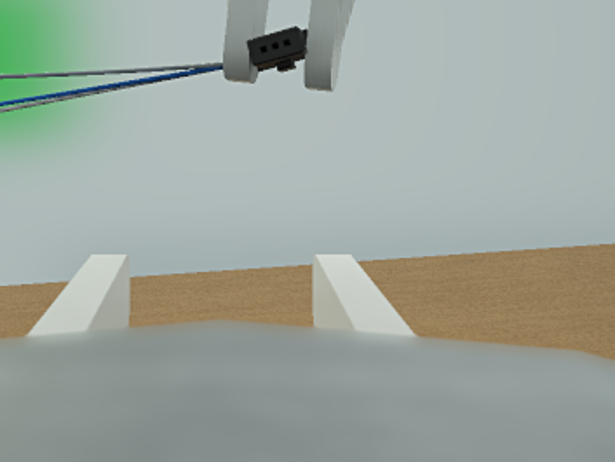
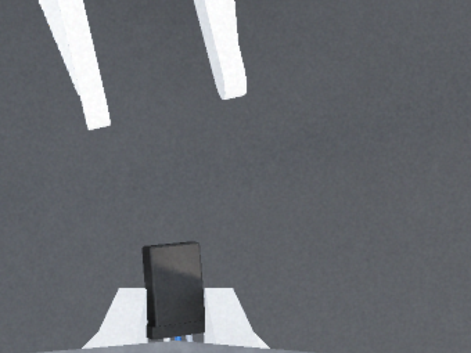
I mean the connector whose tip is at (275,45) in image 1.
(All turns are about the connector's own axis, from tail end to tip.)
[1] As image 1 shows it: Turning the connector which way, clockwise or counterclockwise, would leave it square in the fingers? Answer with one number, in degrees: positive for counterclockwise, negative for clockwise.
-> -22
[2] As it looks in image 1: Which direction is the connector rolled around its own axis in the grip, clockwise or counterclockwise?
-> Counterclockwise
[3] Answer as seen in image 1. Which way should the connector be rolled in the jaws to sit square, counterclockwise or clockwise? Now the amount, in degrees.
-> Clockwise, 22 degrees
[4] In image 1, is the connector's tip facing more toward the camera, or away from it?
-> Toward
